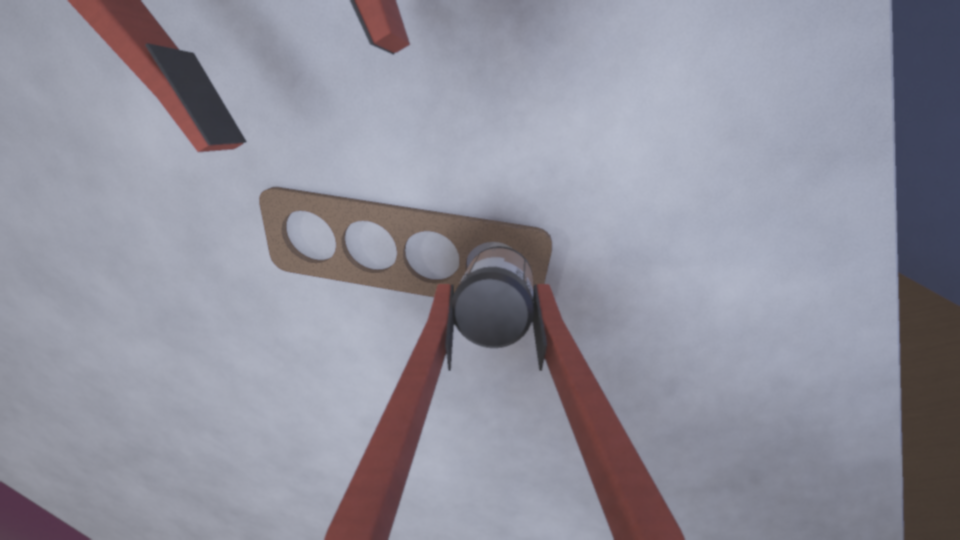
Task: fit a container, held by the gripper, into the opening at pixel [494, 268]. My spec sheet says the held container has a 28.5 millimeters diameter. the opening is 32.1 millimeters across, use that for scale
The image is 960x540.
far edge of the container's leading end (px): (494, 301)
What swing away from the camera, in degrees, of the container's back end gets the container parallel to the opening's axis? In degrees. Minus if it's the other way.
11
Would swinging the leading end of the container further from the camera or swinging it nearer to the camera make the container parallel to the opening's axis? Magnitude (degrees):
11° nearer
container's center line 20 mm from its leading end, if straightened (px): (495, 301)
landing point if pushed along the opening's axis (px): (506, 244)
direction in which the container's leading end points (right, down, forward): [0.13, -0.30, 0.95]
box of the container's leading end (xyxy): [472, 249, 527, 301]
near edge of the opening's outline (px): (499, 242)
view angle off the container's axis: 19°
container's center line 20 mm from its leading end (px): (496, 292)
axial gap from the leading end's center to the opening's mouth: 3.4 cm
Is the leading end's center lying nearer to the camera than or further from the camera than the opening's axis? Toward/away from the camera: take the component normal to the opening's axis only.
nearer
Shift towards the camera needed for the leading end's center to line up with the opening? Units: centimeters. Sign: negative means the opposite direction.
-1.6
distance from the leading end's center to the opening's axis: 1.6 cm
